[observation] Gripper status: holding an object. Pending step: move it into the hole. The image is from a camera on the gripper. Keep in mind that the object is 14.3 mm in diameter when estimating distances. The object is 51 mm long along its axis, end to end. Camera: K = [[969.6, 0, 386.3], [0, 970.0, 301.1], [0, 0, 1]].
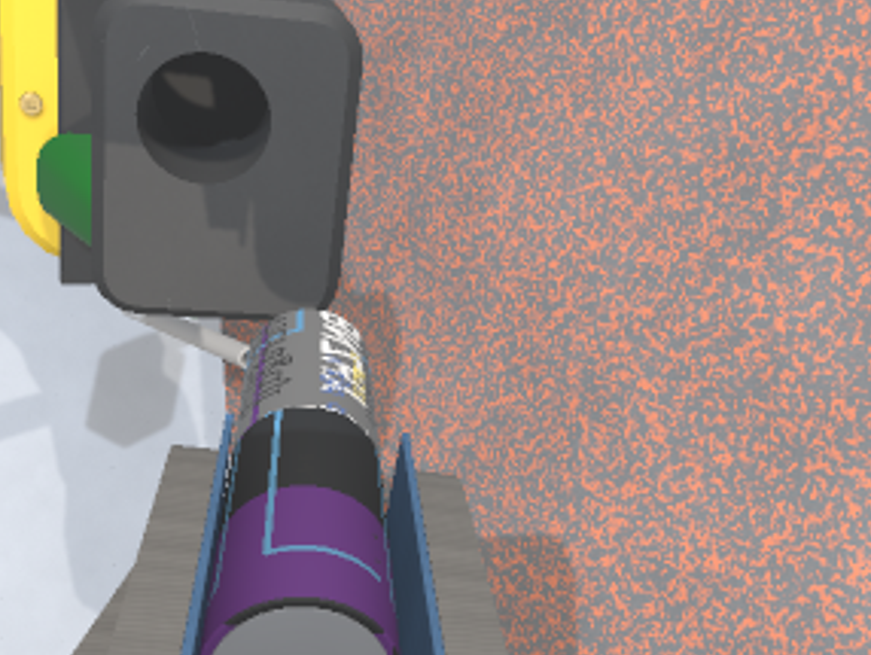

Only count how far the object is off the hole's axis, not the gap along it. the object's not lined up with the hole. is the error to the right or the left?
to the right

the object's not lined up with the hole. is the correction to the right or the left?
to the left

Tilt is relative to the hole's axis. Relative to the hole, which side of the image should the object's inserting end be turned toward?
Left

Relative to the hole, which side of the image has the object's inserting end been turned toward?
Right

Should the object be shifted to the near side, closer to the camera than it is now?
Yes
